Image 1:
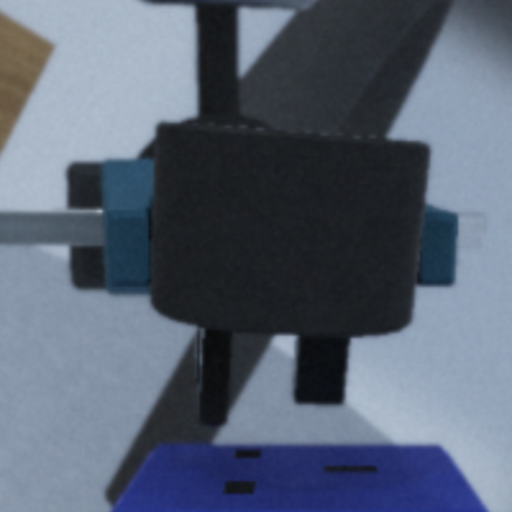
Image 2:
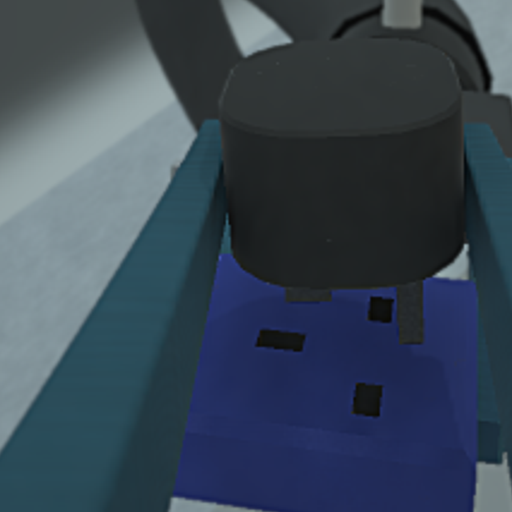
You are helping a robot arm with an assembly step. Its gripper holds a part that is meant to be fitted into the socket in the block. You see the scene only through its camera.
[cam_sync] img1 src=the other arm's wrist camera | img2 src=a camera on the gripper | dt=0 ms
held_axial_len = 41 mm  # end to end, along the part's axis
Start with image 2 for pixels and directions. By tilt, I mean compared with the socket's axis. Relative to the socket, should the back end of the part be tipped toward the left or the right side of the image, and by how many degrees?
Toward the right side, 3.5 degrees
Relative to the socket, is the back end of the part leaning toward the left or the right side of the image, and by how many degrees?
Toward the left side, 3.5 degrees
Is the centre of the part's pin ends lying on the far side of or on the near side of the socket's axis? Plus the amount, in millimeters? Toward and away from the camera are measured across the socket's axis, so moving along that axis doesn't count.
0.0 mm
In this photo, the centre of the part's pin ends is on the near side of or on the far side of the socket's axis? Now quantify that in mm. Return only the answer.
0.0 mm
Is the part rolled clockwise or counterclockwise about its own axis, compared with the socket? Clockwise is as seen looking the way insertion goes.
counterclockwise
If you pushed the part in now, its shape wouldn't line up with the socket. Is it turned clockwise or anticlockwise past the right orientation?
It's turned anticlockwise past it.
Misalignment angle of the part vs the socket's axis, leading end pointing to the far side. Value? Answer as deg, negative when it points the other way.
-6.6
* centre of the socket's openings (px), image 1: (303, 469)
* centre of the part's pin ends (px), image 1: (270, 400)
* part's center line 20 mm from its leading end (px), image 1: (278, 273)
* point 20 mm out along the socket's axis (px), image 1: (303, 344)
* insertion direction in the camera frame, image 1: [0.00, 0.98, 0.18]
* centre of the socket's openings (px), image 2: (321, 345)
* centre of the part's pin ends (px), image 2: (351, 296)
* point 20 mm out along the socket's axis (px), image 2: (322, 254)
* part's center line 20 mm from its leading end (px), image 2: (346, 193)
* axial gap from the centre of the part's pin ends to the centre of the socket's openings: 11.2 mm
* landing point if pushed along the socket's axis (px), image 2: (350, 345)
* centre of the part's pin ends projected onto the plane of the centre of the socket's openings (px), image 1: (270, 470)
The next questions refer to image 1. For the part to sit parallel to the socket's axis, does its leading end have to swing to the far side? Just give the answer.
no
